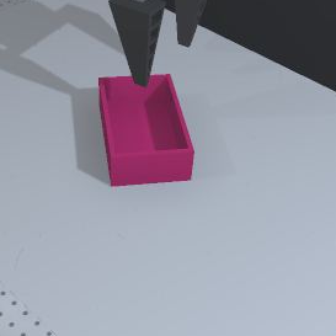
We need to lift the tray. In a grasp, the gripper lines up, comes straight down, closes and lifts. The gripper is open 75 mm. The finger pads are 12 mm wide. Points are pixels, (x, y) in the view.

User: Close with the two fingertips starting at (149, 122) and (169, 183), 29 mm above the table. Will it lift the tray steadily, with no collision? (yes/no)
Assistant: yes
